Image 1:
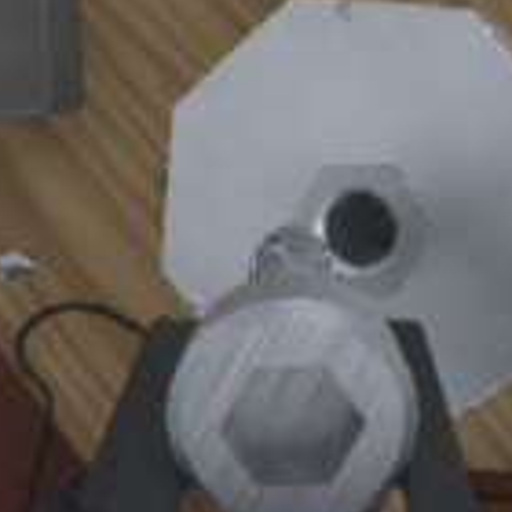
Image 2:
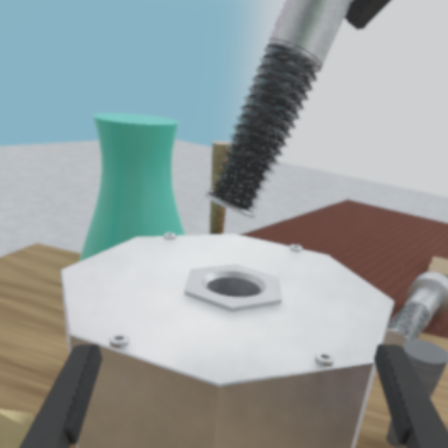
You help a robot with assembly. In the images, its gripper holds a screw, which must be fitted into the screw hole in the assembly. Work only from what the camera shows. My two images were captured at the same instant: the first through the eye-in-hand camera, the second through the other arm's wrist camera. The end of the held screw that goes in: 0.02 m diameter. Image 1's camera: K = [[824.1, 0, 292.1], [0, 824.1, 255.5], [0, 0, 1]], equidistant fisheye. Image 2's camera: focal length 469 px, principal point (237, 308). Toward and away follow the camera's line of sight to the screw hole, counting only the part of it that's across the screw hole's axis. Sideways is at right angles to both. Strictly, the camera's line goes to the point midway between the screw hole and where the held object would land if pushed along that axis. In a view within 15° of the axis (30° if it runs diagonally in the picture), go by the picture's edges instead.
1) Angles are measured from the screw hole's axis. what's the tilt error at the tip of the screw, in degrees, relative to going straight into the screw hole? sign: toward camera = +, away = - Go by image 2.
+12°
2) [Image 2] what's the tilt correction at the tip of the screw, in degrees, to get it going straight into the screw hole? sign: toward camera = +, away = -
-12°
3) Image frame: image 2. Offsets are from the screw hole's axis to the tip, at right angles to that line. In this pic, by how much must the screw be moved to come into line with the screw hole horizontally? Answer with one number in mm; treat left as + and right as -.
-4.1 mm
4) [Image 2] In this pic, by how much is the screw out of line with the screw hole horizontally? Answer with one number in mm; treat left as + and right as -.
+4.1 mm
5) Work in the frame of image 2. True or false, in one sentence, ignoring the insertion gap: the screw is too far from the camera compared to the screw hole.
False, it is not too far from the camera.
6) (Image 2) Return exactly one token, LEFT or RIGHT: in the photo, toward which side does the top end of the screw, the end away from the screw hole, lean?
RIGHT
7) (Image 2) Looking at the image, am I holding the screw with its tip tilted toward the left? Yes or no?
Yes
